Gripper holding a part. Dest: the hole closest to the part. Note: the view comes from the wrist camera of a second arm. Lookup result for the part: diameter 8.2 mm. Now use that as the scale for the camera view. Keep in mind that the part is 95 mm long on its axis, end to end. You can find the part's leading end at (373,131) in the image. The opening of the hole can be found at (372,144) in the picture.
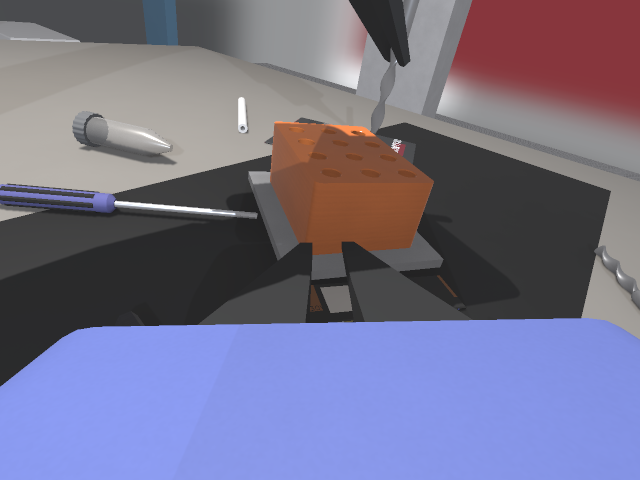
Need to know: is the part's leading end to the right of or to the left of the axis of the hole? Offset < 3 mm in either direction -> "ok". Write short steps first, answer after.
Leading end at (373,131), hole at (372,144)
Gap along the axis ≈ 8.4 mm
Pushed straight in, it lands at (370,144)
Its miss has a component of 1.7 px to the left
Scale that way ≈ 1.51 px/mm
Offset = 1.7 / 1.51 = 1.1 mm
So: ok
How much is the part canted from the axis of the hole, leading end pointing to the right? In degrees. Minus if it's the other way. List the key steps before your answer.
Leading end at (373,131)
50 mm back along its center line: (398,46)
If it were straight, that would be at (393,45)
The difference has a component of 4.6 px to the right
At about 1.76 px/mm, that's 4.6 / 1.76 = 2.6 mm
Its upper end leans asin(2.6 / 50) = 3° that way, so its leading end points to the left
So: -3
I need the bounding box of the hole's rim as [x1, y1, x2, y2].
[364, 141, 380, 147]
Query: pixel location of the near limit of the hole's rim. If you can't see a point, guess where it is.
(371,146)
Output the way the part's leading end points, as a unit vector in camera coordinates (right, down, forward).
[-0.19, 0.79, 0.59]
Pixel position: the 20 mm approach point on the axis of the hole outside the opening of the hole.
(379,113)
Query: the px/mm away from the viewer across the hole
0.4
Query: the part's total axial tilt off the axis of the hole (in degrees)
4
